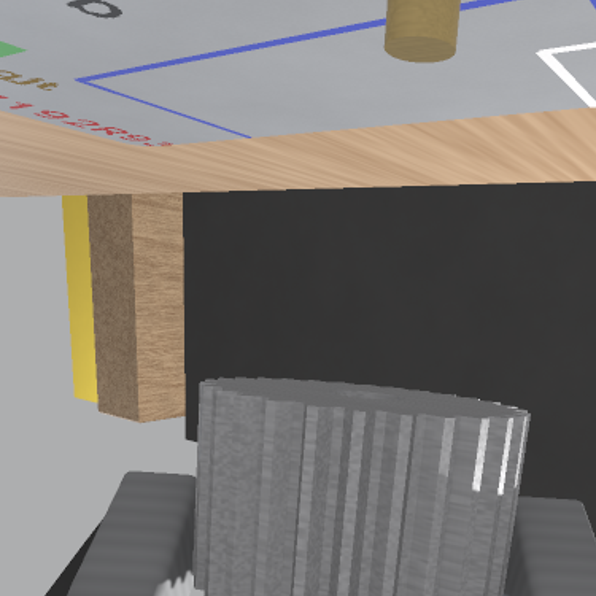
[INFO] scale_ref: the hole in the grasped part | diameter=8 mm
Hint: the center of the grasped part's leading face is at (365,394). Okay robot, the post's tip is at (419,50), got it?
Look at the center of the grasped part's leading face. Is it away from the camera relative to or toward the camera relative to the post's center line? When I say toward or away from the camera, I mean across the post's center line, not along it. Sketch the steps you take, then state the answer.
Leading end at (365,394), post at (419,50)
Gap along the axis ≈ 30.5 mm
Pushed straight on, it lands at (391,44)
Its miss has a component of 3.9 px toward the camera
Scale that way ≈ 4.26 px/mm
Offset = 3.9 / 4.26 = 0.9 mm
=> toward
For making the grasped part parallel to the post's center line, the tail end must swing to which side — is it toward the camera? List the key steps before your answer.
Leading end at (365,394)
10 mm back along its center line: (356,490)
If it were straight, that would be at (359,489)
The difference has a component of 2.3 px toward the camera
At about 2.9 px/mm, that's 2.3 / 2.9 = 0.8 mm
Its tail end leans asin(0.8 / 10) = 5° that way, so its leading end points away from the camera
=> no
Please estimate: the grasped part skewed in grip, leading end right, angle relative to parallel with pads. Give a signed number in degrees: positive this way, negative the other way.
1
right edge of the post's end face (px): (455,52)
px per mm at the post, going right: 11.4
